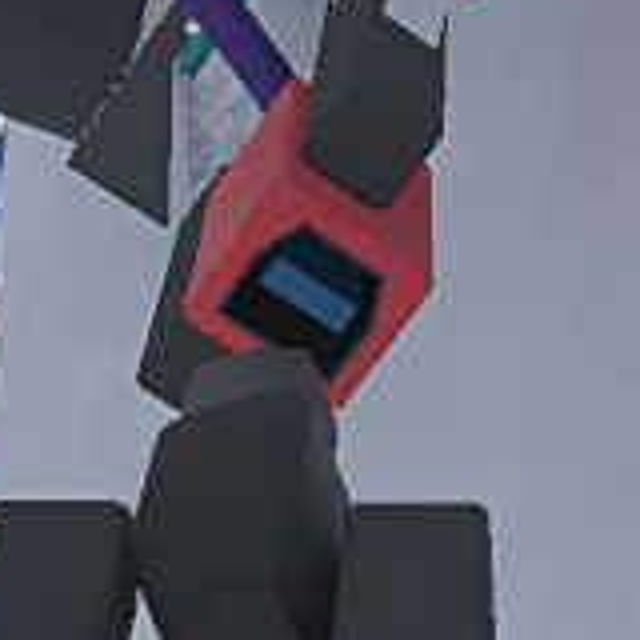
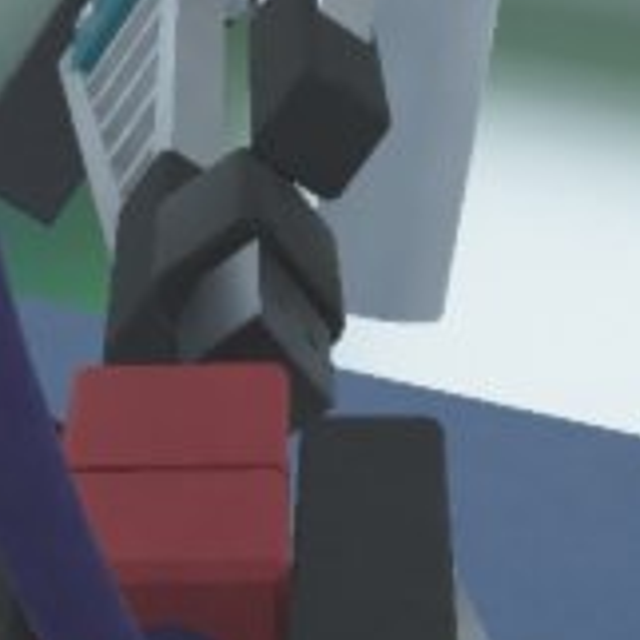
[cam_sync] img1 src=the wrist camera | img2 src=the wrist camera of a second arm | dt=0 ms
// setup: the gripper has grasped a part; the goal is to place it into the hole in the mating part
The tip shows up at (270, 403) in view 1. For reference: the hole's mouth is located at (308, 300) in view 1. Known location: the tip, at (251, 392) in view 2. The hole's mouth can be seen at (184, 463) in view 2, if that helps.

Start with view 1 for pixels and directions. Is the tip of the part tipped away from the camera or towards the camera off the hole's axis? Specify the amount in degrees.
away, 2°

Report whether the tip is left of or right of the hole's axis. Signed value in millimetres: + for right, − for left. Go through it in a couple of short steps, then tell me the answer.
Tip at (270, 403), hole at (308, 300)
Gap along the axis ≈ 9.8 mm
Pushed straight in, it lands at (278, 343)
Its miss has a component of 25.5 px left
Scale that way ≈ 14.92 px/mm
Offset = 25.5 / 14.92 = 1.7 mm
So: -1.7

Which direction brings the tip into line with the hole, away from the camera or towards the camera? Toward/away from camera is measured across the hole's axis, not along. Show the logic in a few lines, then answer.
View 1: tip at (270, 403), hole at (308, 300)
View 2: tip at (251, 392), hole at (184, 463)
Let g be the gap along the axis, d the offset away from view 1's camera, and s the offset to the right in view 1
s ≈ -1.7 mm
In view 1 it looks 6.8 mm out along the axis: 0.38 g + 0.93 d + 0.01 s = 6.8
In view 2 it looks 4.7 mm out along the axis: 0.45 g - 0.33 d - 0.83 s = 4.7
Solving: g = 9.8 mm, d = 3.3 mm
So: towards

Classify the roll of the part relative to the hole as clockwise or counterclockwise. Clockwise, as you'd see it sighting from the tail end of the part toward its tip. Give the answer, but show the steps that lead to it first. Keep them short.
Across its tip, its midline runs from (217, 420) to (324, 386)
Matched to the hole, that would run from (239, 446) to (302, 360)
So it's rolled about 36° clockwise
So: clockwise
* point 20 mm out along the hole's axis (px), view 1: (295, 427)
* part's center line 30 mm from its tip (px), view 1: (233, 627)
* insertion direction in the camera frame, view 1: [-0.04, -0.48, 0.88]
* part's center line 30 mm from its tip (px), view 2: (247, 212)
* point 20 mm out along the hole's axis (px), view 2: (195, 328)
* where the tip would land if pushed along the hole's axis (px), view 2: (250, 463)

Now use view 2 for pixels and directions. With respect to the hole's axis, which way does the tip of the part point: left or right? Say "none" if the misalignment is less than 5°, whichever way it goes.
none

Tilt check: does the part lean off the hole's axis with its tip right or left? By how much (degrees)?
right, 1°
